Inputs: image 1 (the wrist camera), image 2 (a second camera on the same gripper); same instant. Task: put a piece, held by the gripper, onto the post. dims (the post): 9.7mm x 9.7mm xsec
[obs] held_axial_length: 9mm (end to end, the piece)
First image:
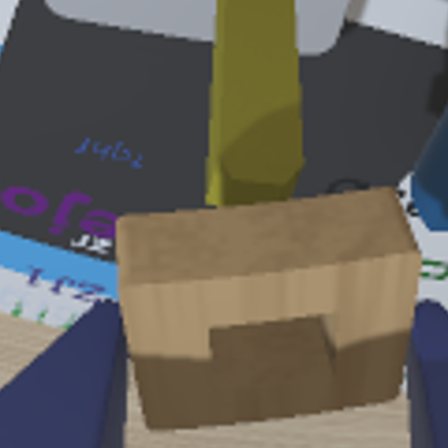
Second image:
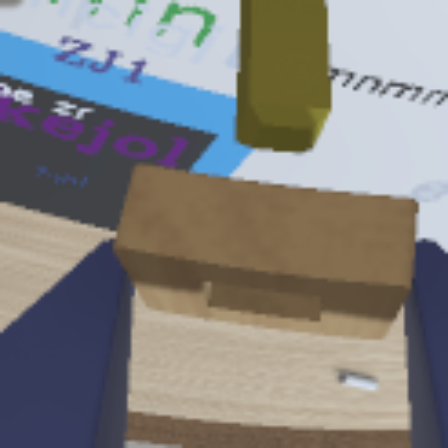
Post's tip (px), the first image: [253, 196]
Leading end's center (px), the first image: [260, 287]
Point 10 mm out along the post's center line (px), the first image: [253, 268]
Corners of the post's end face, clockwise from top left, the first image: [232, 179], [284, 184], [273, 213], [223, 208]
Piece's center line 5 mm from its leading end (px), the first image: [267, 322]
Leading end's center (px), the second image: [275, 225]
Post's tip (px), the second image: [282, 139]
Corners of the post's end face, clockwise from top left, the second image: [262, 124], [312, 129], [301, 153], [252, 148]
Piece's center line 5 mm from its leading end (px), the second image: [268, 266]
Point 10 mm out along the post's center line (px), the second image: [282, 212]
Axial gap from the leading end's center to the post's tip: 12 mm
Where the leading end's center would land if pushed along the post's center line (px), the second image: [276, 136]
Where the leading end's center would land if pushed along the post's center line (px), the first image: [259, 200]
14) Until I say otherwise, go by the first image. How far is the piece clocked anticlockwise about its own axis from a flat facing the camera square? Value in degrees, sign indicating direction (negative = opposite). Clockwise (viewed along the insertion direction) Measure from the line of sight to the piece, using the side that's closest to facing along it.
-6
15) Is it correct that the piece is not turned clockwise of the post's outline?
Yes
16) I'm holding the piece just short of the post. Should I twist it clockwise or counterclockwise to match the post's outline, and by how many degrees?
Clockwise, 11 degrees.
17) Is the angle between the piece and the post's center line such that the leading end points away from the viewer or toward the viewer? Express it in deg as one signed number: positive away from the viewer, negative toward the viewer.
7
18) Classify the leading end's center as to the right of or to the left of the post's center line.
Right
